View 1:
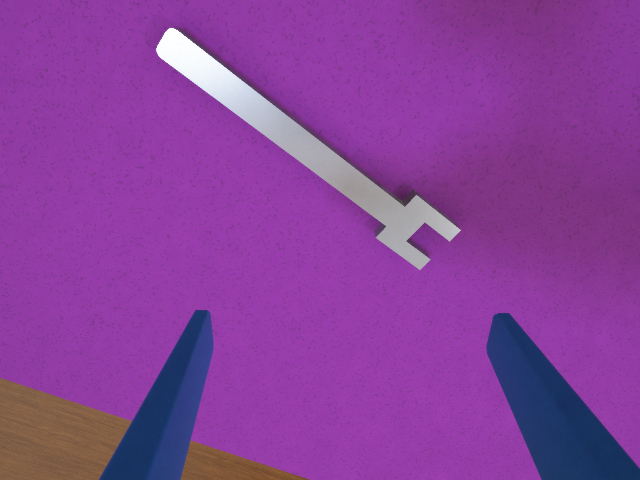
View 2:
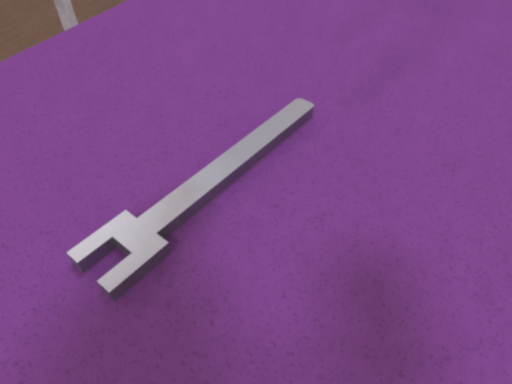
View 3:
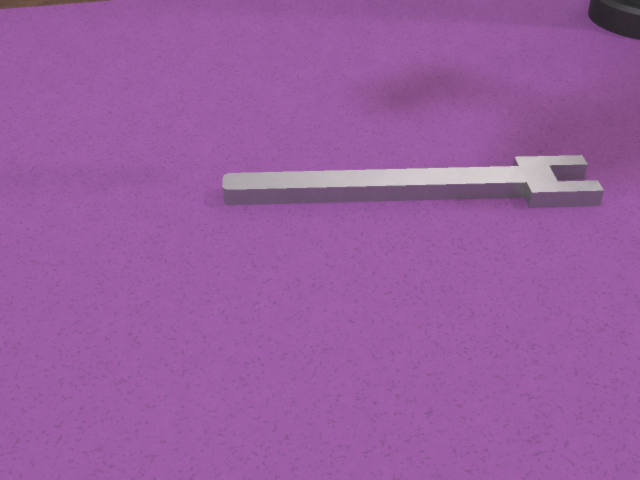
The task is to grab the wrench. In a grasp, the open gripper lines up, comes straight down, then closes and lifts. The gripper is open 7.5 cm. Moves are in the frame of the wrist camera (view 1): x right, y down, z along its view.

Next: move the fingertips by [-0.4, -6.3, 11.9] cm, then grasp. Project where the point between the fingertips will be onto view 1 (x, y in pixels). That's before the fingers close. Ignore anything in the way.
[328, 165]

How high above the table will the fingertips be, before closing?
1.3 cm

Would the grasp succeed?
No

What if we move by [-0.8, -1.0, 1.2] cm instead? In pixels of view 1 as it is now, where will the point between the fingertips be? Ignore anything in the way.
[323, 287]

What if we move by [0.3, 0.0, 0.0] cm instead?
[364, 330]

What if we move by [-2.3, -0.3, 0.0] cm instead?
[266, 318]

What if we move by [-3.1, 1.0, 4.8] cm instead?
[259, 332]

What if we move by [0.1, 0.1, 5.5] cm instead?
[344, 306]

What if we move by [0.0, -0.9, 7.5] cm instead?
[340, 276]

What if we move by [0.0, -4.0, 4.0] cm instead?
[344, 195]
